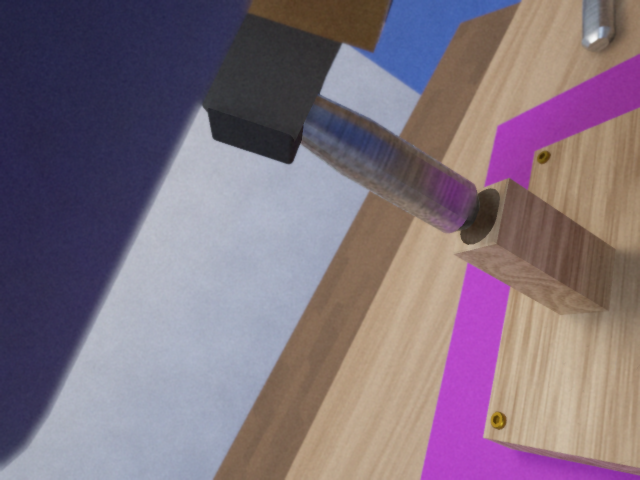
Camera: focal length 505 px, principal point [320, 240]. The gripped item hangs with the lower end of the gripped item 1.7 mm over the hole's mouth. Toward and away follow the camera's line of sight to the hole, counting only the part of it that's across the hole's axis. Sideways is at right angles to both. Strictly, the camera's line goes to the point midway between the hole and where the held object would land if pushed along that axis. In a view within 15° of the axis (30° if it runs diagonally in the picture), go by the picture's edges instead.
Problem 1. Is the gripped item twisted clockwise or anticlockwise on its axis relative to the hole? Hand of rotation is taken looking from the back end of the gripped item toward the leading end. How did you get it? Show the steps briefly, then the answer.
Across its leading end, its midline runs from [463, 229] to [474, 199]
Matched to the hole, that would run from [465, 229] to [472, 199]
So it's rolled about 13° clockwise
=> clockwise

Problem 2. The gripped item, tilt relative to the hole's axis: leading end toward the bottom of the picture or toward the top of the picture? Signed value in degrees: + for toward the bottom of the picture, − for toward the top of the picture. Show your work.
Leading end at [469, 214]
30 mm back along its center line: [377, 159]
If it were straight, that would be at [377, 158]
The difference has a component of 1.2 px toward the bottom of the picture
At about 4.29 px/mm, that's 1.2 / 4.29 = 0.3 mm
Its back end leans asin(0.3 / 30) = 1° that way, so its leading end points toward the top of the picture
=> -1

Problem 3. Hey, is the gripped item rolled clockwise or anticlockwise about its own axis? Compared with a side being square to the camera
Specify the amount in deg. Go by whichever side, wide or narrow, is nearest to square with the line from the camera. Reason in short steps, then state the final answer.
Across its leading end, its midline runs from [463, 229] to [474, 199]
Square to the camera, that would run from [459, 228] to [478, 199]
So it's rolled about 22° anticlockwise
=> anticlockwise, 22°

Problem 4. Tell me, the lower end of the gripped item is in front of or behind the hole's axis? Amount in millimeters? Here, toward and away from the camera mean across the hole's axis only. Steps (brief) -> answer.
Leading end at [469, 214], hole at [479, 216]
Gap along the axis ≈ 1.7 mm
Pushed straight in, it lands at [473, 217]
Its miss has a component of 4.1 px away from the viewer
Scale that way ≈ 2.24 px/mm
Offset = 4.1 / 2.24 = 1.8 mm
=> behind, 1.8 mm

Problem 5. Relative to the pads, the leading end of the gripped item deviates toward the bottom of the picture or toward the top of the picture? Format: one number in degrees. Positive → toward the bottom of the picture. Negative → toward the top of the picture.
-1

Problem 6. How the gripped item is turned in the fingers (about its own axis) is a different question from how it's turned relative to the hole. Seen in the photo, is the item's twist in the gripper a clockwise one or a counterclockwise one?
It's a clockwise twist.

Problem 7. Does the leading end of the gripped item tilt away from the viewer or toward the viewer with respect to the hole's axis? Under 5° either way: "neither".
neither

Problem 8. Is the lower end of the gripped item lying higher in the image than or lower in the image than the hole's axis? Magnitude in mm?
lower, 0.9 mm

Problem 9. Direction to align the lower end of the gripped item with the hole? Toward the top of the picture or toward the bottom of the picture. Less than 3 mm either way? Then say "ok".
ok

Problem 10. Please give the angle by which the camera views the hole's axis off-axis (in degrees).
56°

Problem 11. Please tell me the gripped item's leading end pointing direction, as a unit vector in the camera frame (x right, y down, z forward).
[0.83, 0.42, 0.36]

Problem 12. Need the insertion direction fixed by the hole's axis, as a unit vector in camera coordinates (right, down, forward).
[0.83, 0.43, 0.35]
